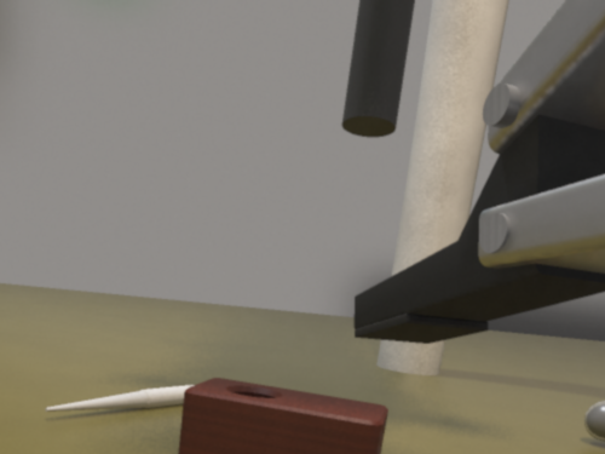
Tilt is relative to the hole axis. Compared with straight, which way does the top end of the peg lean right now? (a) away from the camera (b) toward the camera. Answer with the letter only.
a
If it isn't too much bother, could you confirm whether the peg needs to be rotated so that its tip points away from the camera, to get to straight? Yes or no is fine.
Yes
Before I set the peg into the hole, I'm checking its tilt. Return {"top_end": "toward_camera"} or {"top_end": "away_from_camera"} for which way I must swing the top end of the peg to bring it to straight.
{"top_end": "toward_camera"}
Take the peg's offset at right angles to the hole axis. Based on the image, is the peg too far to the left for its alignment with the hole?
No
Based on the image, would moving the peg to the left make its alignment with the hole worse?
No
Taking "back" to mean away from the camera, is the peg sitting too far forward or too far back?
too far forward
